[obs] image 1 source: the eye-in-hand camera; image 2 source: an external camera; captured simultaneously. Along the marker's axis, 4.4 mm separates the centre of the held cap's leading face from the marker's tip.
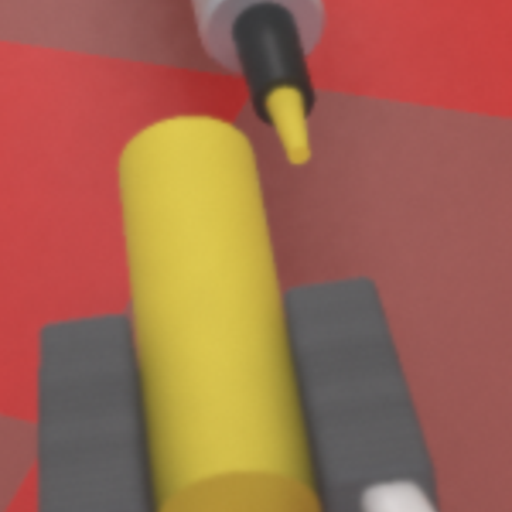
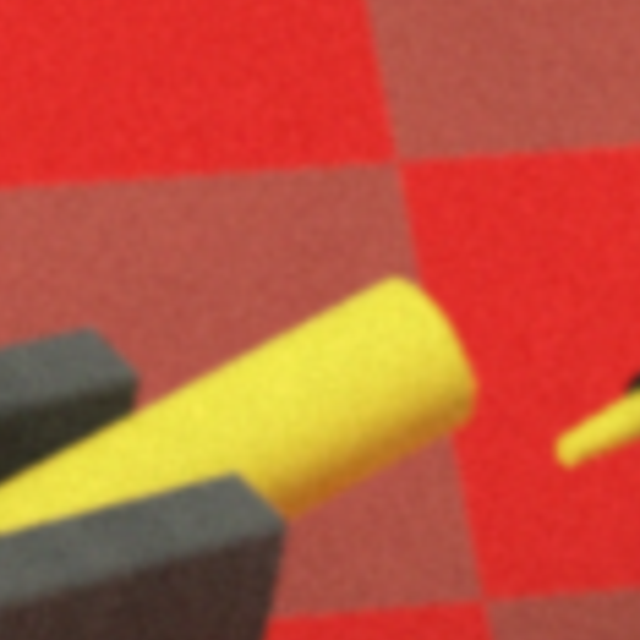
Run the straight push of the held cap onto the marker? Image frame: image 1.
Not yet. Tilt the held cap's tail end 2 deg right and 6 deg toward the camera, pivoting on its leading end. Move the held cap 9 mm right and 5 mm away from the camera. Then slide it straight on.
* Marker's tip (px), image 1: [299, 155]
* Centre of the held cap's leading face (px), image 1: [185, 163]
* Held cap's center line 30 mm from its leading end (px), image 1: [232, 478]
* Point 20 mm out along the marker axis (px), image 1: [345, 322]
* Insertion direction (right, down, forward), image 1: [-0.06, -0.53, 0.85]
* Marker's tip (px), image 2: [565, 453]
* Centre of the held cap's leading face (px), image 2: [429, 350]
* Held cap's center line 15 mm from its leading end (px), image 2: [244, 451]
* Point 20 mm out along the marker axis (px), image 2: [323, 573]
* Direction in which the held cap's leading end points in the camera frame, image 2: [0.79, -0.44, 0.42]
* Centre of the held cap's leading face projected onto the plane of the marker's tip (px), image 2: [480, 326]
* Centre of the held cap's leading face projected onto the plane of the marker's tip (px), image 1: [179, 130]
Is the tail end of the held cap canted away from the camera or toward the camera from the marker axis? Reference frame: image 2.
Away
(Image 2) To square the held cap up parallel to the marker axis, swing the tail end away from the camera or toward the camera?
Toward
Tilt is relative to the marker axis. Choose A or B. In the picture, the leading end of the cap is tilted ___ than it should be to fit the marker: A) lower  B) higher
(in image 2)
B
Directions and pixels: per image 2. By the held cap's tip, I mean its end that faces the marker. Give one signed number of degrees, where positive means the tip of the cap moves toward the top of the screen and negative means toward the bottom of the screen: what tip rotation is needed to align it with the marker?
-3
